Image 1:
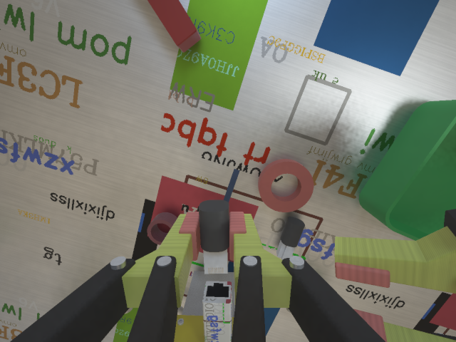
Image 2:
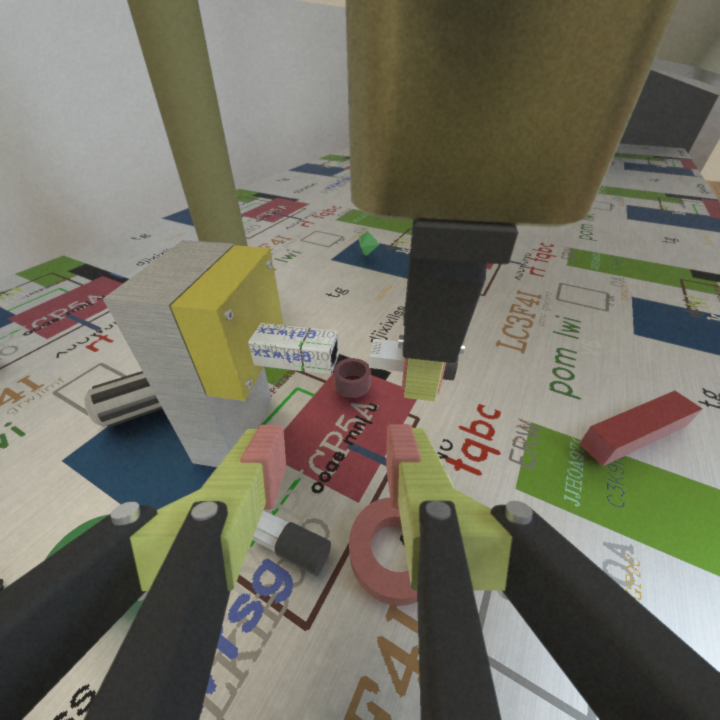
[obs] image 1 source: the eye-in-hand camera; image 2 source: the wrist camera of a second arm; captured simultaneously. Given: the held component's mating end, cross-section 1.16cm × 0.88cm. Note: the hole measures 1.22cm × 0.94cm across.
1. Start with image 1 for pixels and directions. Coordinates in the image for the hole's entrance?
(217, 291)
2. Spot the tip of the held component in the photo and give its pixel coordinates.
(216, 269)
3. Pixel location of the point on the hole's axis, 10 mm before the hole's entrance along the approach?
(217, 276)
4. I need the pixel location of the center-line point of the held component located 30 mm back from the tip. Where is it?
(214, 216)
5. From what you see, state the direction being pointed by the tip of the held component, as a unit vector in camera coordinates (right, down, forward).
[0.02, 0.97, 0.26]
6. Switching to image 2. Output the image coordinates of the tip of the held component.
(370, 352)
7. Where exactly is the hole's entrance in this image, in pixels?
(334, 352)
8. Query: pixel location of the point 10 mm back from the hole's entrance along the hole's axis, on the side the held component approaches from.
(356, 355)
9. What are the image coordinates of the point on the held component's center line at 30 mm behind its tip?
(440, 361)
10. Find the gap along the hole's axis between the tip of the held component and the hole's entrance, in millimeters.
16.4 mm
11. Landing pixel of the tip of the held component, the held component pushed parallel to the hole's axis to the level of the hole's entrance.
(334, 348)
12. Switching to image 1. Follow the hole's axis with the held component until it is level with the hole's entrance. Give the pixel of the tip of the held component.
(217, 294)
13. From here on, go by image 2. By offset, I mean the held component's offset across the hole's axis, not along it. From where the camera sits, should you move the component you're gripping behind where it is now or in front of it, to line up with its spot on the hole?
Behind
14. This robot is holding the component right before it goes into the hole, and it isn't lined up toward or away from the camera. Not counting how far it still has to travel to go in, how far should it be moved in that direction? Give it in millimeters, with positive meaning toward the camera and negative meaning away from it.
-1.3 mm
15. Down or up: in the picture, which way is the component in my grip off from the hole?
up
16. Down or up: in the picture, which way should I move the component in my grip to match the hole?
down
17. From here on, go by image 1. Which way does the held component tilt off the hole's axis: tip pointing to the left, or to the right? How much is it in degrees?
0°
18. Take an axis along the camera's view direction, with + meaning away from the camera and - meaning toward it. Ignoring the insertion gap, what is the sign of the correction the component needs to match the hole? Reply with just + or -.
+
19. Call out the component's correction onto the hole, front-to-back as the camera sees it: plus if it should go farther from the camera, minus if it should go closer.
+2.1 mm
